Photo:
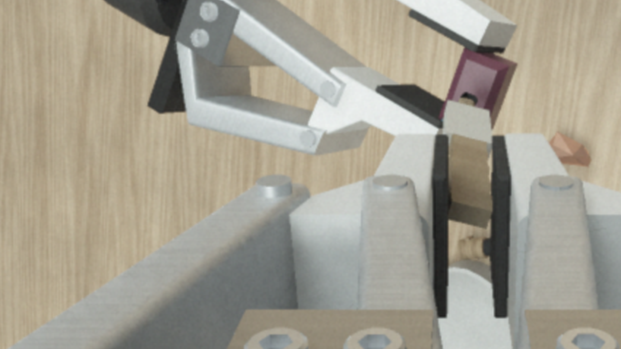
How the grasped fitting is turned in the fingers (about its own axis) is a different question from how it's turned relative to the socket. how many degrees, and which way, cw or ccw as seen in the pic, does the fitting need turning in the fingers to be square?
15° ccw

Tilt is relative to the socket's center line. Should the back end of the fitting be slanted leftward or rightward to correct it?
It should be slanted leftward.

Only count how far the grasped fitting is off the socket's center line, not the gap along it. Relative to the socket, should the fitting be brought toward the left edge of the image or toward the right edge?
It should be brought toward the left edge.

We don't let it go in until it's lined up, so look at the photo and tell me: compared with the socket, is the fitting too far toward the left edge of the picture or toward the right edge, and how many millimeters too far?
Toward the right edge, 2 mm

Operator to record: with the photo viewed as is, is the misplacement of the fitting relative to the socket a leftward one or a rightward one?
Rightward

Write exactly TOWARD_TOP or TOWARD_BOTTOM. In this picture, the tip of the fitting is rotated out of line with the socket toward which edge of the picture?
TOWARD_TOP

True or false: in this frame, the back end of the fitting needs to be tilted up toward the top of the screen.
True
